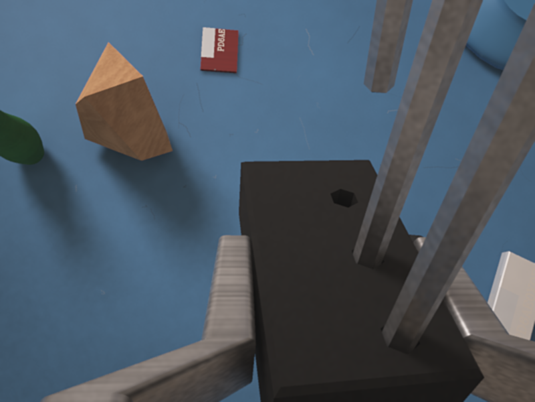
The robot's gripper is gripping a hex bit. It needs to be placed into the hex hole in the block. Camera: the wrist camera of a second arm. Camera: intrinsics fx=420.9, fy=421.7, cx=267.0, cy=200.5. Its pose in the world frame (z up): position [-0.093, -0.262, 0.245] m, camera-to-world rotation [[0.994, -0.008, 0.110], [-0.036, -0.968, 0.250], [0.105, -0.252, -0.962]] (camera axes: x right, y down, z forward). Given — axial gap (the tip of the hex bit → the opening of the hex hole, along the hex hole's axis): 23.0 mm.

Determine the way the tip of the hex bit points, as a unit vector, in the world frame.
[0.10, -0.47, -0.87]
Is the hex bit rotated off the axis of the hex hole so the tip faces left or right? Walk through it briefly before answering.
Tip at (378, 86)
10 mm back along its center line: (389, 27)
If it were straight, that would be at (394, 25)
The difference has a component of 4.6 px left
At about 6.77 px/mm, that's 4.6 / 6.77 = 0.7 mm
Its rear end leans asin(0.7 / 10) = 4° that way, so its tip points right
Final answer: Right
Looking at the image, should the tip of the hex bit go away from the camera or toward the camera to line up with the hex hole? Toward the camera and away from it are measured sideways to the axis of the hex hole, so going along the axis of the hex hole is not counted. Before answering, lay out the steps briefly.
Tip at (378, 86), hex hole at (344, 198)
Gap along the axis ≈ 23.0 mm
Pushed straight in, it lands at (350, 192)
Its miss has a component of 7.2 px away from the camera
Scale that way ≈ 3.08 px/mm
Offset = 7.2 / 3.08 = 2.3 mm
Final answer: Toward
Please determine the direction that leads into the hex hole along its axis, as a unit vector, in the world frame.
[-0.01, -0.56, -0.83]
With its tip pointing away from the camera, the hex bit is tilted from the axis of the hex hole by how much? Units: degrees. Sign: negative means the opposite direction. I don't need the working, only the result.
+8
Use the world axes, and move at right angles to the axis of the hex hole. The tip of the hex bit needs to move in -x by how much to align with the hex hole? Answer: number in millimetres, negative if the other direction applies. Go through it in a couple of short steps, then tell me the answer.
Move right ≈ -0.8 mm, along [0.92, -0.32, 0.21]
Move away from the camera ≈ -2.3 mm, along [0.38, 0.76, -0.52]
x: -0.8 × 0.92 + -2.3 × 0.38 = -1.6 mm
Final answer: +1.6
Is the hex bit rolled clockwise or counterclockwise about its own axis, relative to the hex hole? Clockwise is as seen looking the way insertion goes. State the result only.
Counterclockwise
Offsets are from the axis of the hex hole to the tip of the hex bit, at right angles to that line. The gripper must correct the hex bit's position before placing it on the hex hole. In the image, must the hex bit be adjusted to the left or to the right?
To the left
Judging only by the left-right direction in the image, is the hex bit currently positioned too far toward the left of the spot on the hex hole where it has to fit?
No
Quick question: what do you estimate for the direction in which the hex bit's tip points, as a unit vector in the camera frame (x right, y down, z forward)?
[0.03, 0.68, 0.73]
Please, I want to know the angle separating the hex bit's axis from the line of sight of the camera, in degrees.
59°
